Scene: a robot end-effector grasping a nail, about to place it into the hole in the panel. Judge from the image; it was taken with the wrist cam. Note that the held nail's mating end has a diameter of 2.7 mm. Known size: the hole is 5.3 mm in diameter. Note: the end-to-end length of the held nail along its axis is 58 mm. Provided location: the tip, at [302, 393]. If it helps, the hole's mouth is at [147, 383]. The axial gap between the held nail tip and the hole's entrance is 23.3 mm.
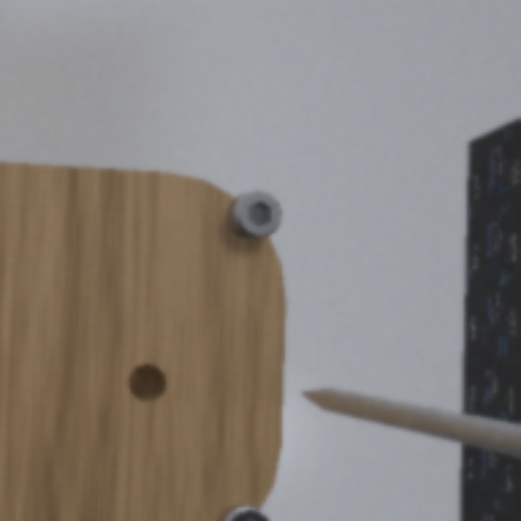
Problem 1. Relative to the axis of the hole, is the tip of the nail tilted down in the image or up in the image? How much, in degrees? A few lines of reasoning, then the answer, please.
Tip at [302, 393]
20 mm back along its center line: [465, 429]
If it were straight, that would be at [469, 402]
The difference has a component of 26.4 px down in the image
At about 11.03 px/mm, that's 26.4 / 11.03 = 2.4 mm
Its tail end leans asin(2.4 / 20) = 7° that way, so its tip points up in the image
Answer: up, 7°
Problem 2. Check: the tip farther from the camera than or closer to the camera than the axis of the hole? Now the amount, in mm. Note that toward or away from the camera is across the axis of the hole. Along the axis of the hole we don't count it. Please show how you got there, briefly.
Tip at [302, 393], hole at [147, 383]
Gap along the axis ≈ 23.3 mm
Pushed straight in, it lands at [175, 386]
Its miss has a component of 27.7 px farther from the camera
Scale that way ≈ 7.16 px/mm
Offset = 27.7 / 7.16 = 3.9 mm
Answer: farther, 3.9 mm
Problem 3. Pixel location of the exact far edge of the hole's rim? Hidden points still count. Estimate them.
[166, 384]
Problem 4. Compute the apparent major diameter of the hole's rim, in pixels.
38 px
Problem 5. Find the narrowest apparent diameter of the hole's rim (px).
37 px
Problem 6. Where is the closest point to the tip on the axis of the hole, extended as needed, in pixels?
[268, 389]
